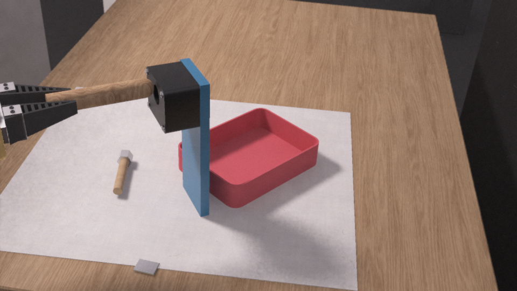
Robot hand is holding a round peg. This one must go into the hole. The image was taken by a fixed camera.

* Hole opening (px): [156, 94]
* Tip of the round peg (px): [153, 86]
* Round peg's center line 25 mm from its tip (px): [131, 90]
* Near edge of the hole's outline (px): [158, 94]
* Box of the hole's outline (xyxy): [153, 84, 159, 104]
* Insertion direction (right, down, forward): [0.91, -0.20, 0.37]
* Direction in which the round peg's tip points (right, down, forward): [0.91, -0.20, 0.37]
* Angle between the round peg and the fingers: 0°
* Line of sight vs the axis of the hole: 76°
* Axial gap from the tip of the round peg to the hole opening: 1 mm
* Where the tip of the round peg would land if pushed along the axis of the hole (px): [154, 86]

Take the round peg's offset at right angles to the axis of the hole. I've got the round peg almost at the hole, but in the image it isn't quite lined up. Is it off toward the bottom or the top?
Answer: top
